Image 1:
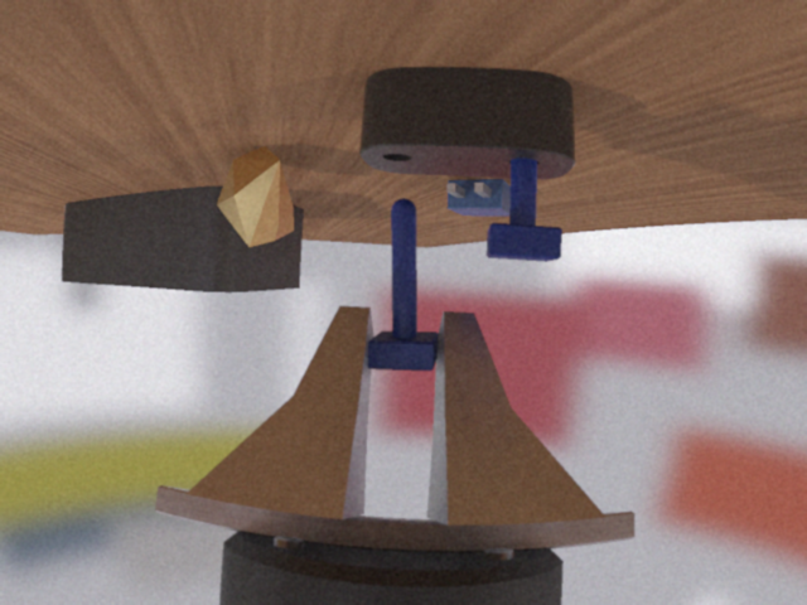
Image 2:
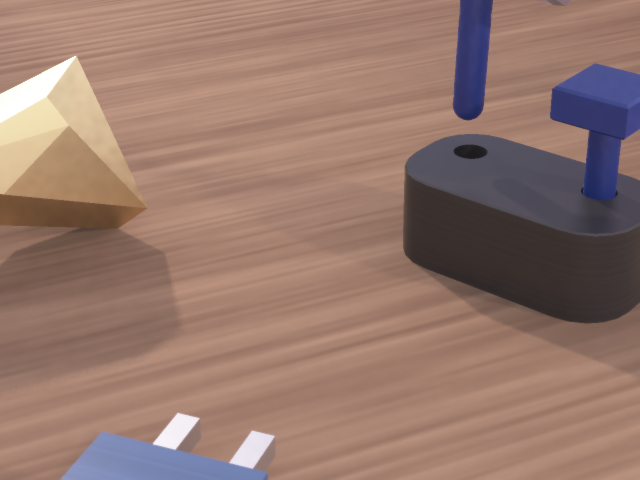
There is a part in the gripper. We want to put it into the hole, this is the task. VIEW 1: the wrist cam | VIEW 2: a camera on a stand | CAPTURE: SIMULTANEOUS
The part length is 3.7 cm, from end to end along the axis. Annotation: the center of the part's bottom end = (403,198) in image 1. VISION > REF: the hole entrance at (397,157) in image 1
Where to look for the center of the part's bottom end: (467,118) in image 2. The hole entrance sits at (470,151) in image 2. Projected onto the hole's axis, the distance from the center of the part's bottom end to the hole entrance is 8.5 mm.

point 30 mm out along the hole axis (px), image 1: (389,294)
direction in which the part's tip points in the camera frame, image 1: [-0.01, -1.00, -0.09]
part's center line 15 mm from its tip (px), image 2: (473,43)
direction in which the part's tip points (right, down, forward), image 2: [-0.01, 0.85, 0.53]
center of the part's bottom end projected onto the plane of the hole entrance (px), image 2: (465,160)
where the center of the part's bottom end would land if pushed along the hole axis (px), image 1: (405,162)
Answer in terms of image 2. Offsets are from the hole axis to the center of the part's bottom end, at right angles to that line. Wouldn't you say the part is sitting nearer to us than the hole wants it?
Yes
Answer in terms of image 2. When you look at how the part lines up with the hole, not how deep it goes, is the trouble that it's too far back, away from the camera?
No
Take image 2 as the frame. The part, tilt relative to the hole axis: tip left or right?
left
